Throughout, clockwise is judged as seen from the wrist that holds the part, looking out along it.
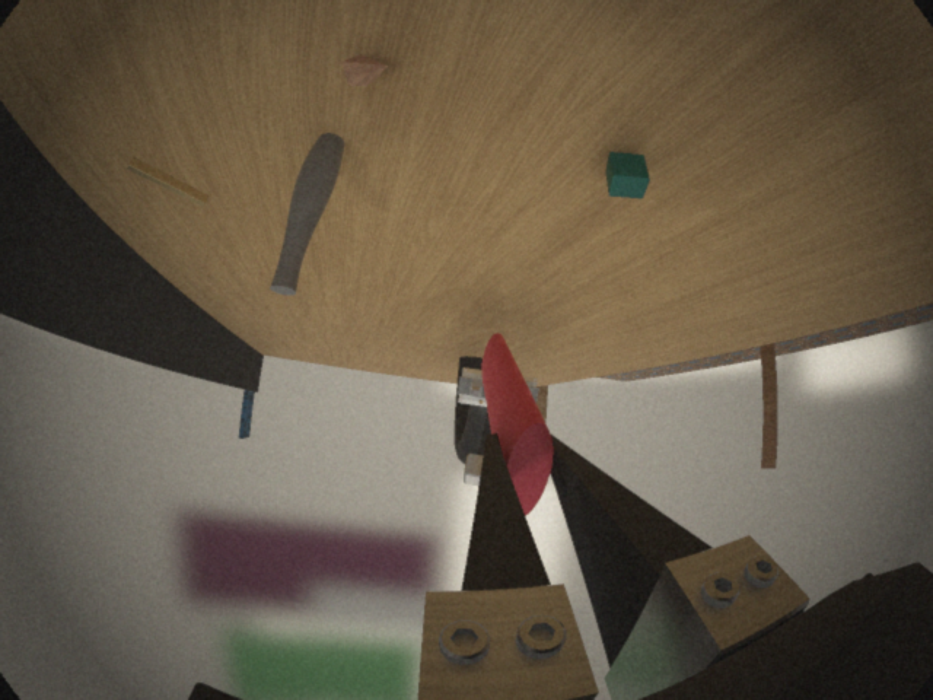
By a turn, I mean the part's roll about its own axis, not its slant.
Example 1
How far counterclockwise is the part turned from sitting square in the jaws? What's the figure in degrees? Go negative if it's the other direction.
-6
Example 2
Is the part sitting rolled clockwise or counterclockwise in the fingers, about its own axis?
clockwise
